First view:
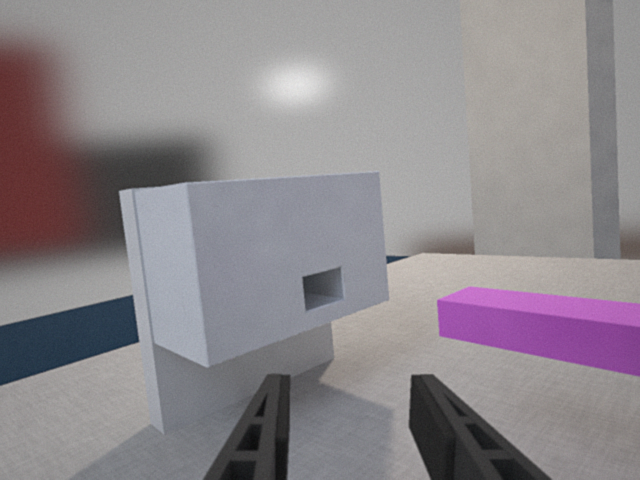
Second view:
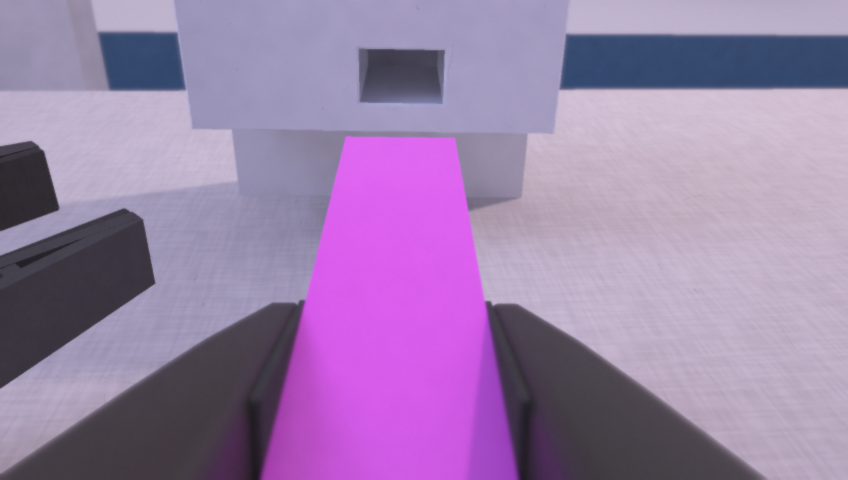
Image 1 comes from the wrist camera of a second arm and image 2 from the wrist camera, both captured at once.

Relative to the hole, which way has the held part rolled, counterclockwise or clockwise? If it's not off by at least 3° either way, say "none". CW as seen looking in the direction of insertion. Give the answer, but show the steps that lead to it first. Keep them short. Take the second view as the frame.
Across its tip, its midline runs from [346, 166] to [453, 167]
Matched to the hole, that would run from [346, 166] to [453, 167]
So it's rolled about 0°
=> none
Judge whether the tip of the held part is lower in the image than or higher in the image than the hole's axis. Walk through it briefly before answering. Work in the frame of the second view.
Tip at [400, 167], hole at [401, 77]
Gap along the axis ≈ 71.6 mm
Pushed straight in, it lands at [402, 81]
Its miss has a component of 4.5 px down in the image
Scale that way ≈ 3.18 px/mm
Offset = 4.5 / 3.18 = 1.4 mm
=> Lower
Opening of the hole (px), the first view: [324, 288]
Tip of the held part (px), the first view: [454, 310]
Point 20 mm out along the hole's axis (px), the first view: [354, 292]
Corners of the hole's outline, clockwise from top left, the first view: [303, 277], [341, 267], [344, 298], [306, 311]
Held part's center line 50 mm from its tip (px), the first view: [606, 332]
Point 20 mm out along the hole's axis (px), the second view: [400, 95]
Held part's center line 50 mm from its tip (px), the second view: [396, 289]
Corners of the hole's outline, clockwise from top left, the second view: [358, 49], [445, 50], [443, 104], [359, 103]
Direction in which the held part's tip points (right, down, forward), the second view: [-0.02, -0.47, 0.88]
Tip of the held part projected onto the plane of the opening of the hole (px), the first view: [325, 291]
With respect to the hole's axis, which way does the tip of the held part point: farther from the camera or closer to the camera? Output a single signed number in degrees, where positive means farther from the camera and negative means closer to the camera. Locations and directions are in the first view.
0
